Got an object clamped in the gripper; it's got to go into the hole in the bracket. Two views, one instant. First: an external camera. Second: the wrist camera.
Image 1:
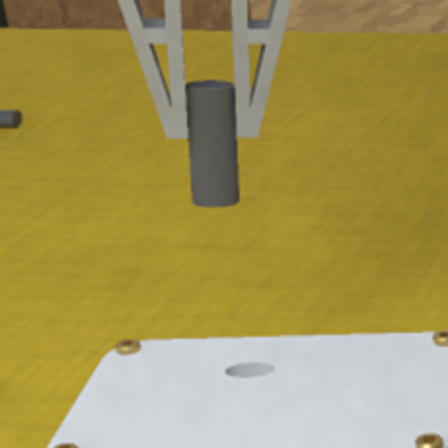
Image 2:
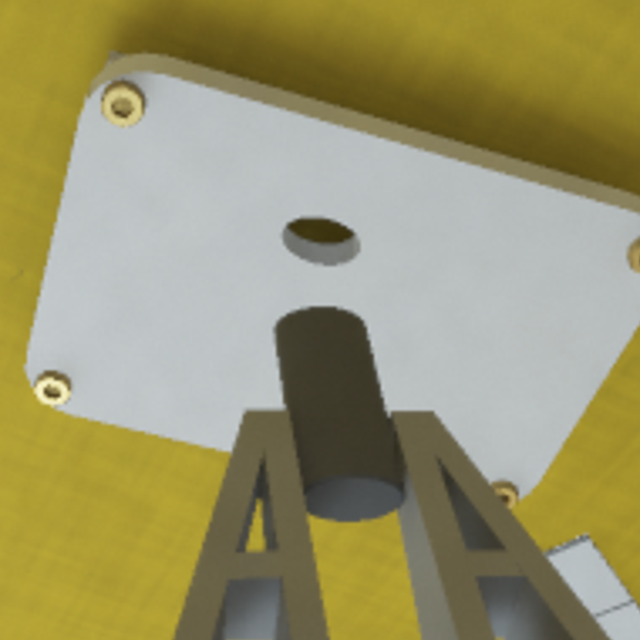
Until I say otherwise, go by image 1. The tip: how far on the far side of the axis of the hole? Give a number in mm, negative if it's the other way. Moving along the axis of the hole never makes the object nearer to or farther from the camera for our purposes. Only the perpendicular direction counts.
12.5
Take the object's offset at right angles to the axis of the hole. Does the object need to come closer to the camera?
Yes.
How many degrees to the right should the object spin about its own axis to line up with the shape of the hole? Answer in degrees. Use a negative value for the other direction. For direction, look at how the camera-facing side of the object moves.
-13.0
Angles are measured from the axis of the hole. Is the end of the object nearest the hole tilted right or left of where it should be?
left
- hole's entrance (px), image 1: [249, 369]
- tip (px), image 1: [215, 202]
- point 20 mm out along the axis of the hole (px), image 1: [239, 297]
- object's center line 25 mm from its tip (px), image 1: [211, 104]
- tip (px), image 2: [319, 328]
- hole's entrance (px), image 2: [321, 241]
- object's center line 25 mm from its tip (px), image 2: [346, 468]
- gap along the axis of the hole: 40.5 mm
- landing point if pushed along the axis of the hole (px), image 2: [312, 166]
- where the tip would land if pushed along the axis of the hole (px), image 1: [237, 349]
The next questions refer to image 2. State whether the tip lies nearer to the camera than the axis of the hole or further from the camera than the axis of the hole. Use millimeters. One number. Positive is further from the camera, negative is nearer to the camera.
-12.7
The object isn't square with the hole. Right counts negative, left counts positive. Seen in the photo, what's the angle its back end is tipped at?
-4.9°
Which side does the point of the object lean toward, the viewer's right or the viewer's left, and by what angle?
The viewer's left, 4.9°
